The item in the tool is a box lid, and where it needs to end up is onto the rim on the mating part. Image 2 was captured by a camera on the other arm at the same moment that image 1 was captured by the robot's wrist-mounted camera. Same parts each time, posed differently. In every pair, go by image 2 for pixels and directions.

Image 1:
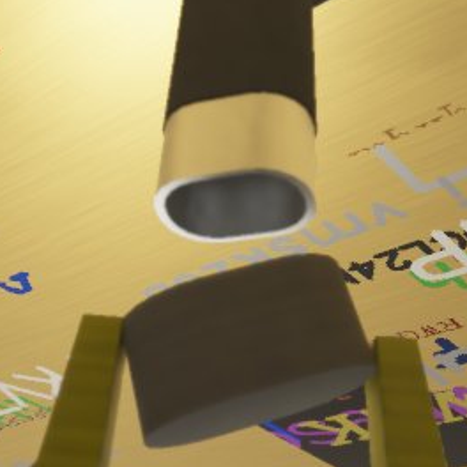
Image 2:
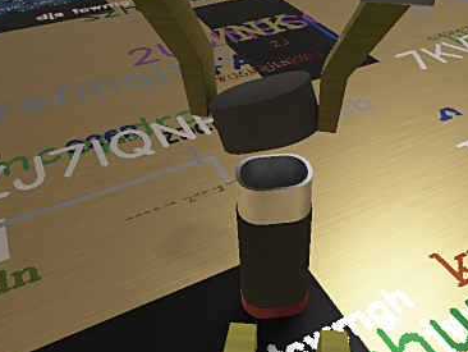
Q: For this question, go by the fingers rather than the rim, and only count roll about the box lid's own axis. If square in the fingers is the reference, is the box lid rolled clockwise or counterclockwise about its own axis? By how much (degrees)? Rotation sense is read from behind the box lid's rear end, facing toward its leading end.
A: 1.8 degrees clockwise
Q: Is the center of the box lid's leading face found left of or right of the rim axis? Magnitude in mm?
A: 0 mm
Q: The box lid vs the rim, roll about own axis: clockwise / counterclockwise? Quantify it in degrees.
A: 20.3 degrees clockwise
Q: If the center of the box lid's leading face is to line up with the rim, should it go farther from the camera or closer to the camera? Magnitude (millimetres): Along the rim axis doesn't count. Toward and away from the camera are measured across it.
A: 1 mm farther
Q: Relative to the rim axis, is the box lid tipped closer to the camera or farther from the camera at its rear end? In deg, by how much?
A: 14.5 degrees farther
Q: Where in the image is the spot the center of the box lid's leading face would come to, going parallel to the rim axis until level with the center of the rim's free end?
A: [272, 172]

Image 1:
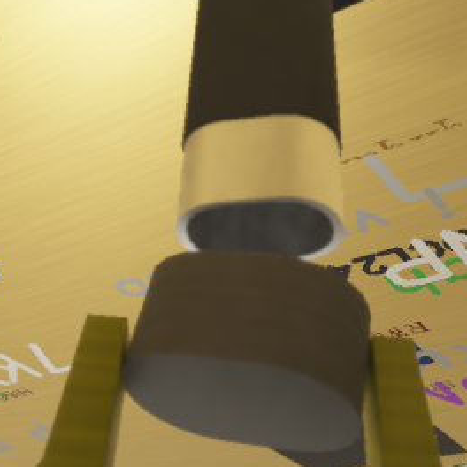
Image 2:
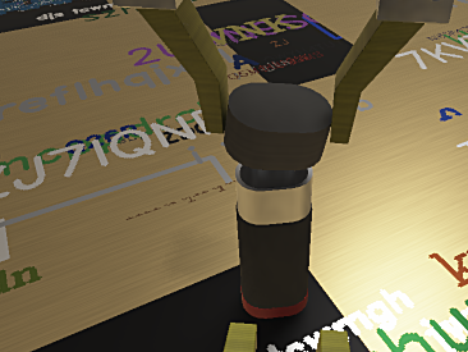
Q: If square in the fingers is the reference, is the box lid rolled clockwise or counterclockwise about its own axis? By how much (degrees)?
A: 16.5 degrees counterclockwise
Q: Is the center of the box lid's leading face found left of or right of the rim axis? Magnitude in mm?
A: 0 mm
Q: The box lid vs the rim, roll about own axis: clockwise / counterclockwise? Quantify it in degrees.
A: 1.3 degrees counterclockwise
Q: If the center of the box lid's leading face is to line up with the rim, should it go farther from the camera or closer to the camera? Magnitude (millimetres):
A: 1 mm closer
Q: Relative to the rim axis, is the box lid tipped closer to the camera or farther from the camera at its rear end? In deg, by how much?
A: 3.7 degrees closer
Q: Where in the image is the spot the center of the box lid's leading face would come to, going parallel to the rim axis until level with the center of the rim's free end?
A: [273, 169]

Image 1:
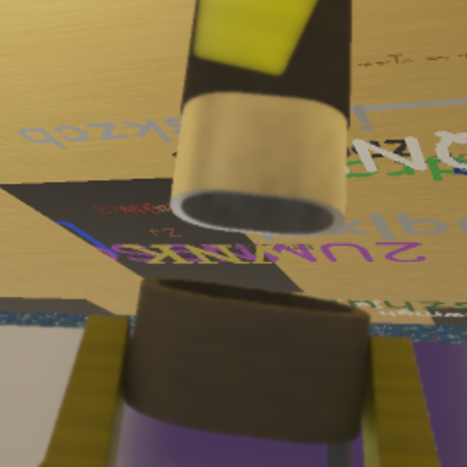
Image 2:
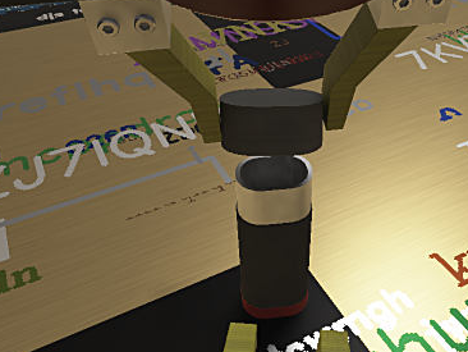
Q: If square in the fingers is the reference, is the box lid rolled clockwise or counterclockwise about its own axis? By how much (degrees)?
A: 6.5 degrees clockwise
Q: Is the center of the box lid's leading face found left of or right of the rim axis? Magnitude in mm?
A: 1 mm left
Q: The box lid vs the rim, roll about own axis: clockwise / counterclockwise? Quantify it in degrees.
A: 7.7 degrees clockwise
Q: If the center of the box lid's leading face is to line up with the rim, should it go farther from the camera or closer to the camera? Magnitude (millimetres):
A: 0 mm
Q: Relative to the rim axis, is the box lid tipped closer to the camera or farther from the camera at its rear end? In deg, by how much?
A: 18.2 degrees farther
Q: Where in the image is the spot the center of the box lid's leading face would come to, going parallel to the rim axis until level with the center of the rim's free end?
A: [272, 171]
